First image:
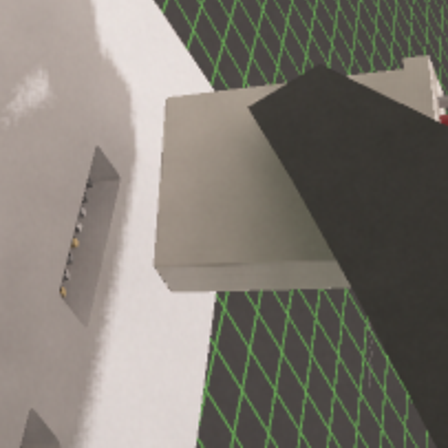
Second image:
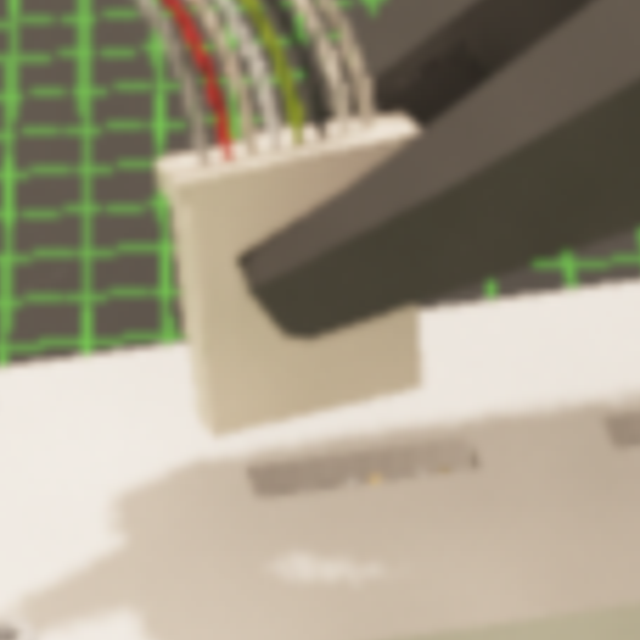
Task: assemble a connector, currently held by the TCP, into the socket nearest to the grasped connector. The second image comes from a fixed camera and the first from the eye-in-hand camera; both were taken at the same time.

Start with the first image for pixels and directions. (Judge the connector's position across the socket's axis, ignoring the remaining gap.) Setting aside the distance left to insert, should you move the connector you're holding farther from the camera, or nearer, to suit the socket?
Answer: Nearer
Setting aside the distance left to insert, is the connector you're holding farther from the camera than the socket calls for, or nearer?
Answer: Farther
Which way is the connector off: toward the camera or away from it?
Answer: Away from the camera, 3.4 mm.
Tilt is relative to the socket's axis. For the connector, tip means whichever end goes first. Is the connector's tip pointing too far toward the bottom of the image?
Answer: No
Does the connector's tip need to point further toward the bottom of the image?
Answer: Yes
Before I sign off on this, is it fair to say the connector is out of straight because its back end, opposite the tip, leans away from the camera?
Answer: Yes
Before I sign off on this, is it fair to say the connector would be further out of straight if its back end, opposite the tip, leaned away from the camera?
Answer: Yes
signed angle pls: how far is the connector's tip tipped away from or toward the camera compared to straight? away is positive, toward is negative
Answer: -7°
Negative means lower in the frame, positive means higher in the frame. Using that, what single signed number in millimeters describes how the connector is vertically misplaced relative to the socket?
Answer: +2.3 mm
